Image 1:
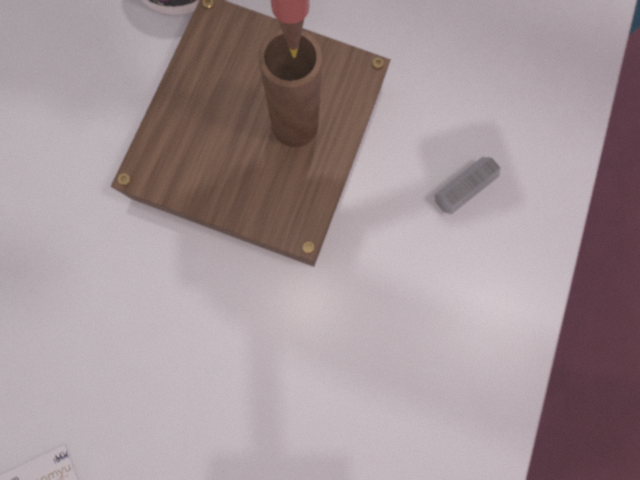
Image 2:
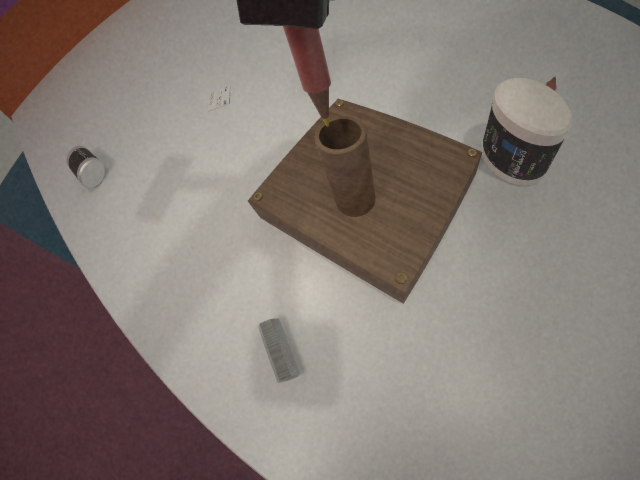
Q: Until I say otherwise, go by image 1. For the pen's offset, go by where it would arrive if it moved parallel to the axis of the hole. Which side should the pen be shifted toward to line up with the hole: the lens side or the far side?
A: the far side
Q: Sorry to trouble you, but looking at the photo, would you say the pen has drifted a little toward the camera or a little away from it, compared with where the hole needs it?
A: toward
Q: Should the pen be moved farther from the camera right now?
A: Yes
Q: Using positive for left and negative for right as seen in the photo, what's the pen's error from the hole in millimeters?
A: -1.3 mm
